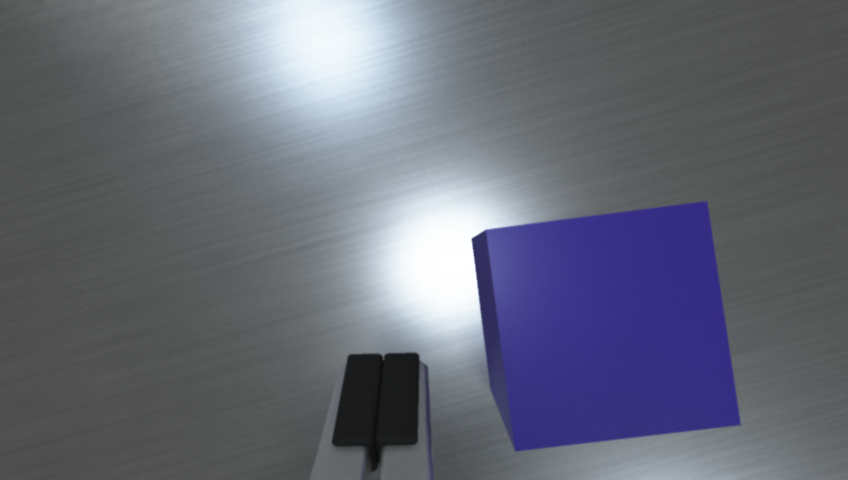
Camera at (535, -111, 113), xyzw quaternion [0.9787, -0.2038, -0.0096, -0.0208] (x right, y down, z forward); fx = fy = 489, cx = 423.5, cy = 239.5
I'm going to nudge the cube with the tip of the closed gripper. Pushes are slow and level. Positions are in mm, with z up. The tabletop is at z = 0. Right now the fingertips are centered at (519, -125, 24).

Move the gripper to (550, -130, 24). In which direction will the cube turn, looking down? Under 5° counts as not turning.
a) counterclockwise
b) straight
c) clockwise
b

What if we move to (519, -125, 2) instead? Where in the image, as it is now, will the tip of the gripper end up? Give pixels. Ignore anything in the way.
(395, 345)
